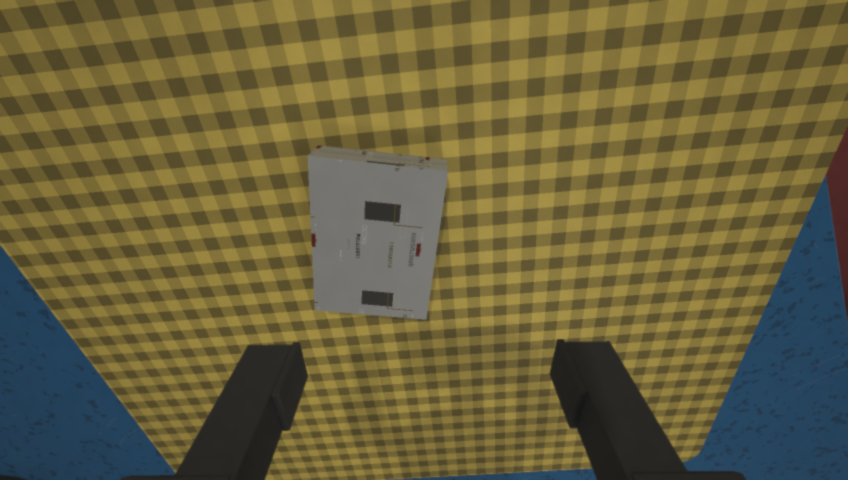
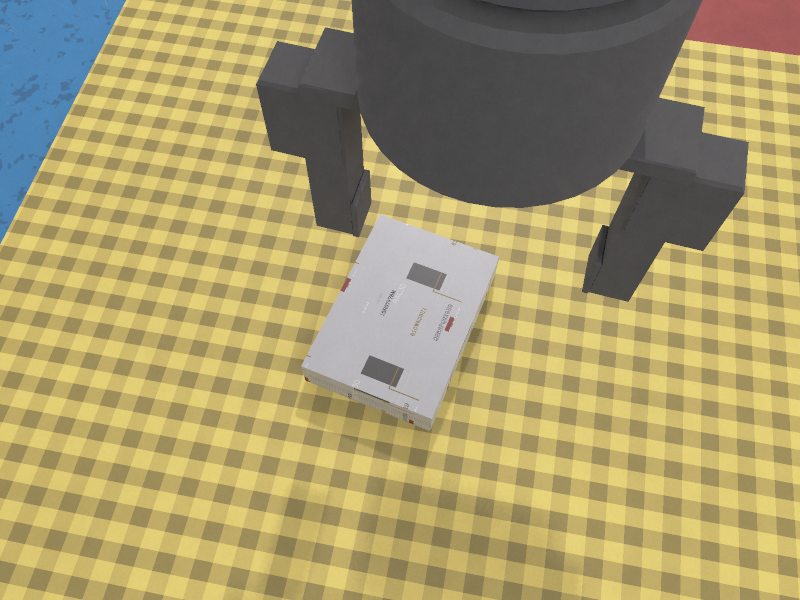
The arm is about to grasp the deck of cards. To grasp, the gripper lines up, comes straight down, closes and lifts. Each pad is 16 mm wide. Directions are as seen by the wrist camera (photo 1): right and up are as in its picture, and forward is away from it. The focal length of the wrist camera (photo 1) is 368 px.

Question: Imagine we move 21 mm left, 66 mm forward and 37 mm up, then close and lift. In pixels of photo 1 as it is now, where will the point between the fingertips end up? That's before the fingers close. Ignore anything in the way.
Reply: (386, 244)

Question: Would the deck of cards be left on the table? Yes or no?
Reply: No
